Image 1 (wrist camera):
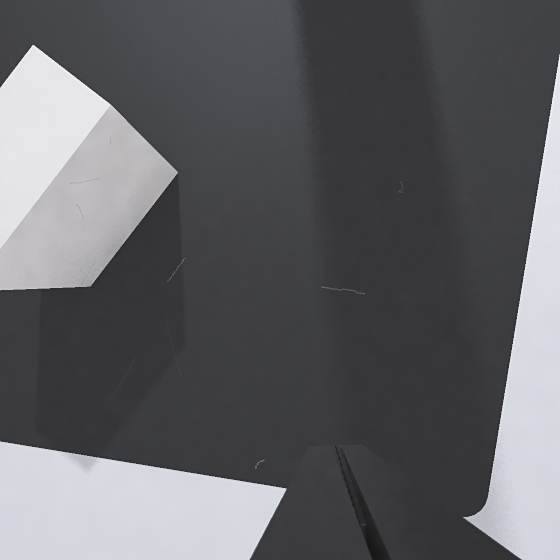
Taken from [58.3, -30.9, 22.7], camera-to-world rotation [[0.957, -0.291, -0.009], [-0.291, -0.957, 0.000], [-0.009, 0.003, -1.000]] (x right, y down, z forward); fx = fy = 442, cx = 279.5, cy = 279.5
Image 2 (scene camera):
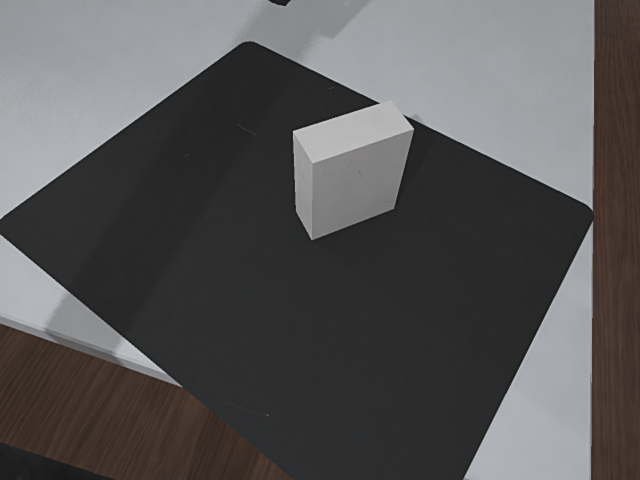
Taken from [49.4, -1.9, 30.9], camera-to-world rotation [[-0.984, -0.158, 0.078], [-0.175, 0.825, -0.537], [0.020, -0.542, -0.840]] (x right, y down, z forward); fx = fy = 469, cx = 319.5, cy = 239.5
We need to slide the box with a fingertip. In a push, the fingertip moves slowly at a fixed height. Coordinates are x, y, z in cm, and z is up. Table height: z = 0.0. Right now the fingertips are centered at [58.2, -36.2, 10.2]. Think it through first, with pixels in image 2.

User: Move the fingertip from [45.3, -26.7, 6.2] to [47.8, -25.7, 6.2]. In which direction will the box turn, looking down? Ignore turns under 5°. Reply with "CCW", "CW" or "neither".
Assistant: Center of mass: [349, 174]
Path: [429, 151] to [393, 155]
Looking along the push, its line passes 0.4 cm left of the center of mass.
That leaves almost no lever to turn it.
Answer: neither
